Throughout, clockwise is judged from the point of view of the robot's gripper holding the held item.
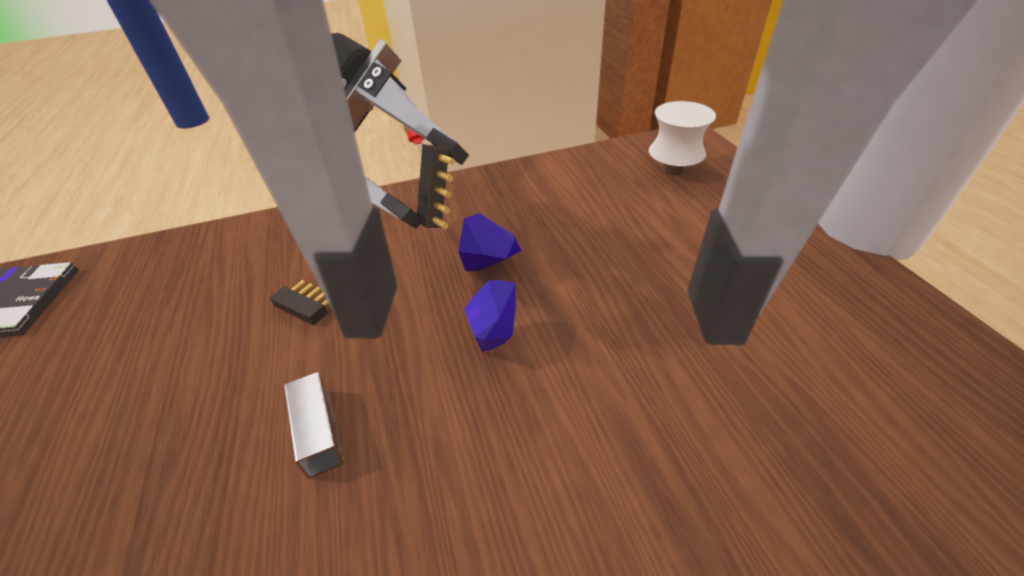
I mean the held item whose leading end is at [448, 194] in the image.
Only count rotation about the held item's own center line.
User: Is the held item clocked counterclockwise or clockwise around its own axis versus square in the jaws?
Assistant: clockwise

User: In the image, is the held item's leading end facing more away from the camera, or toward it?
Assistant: toward
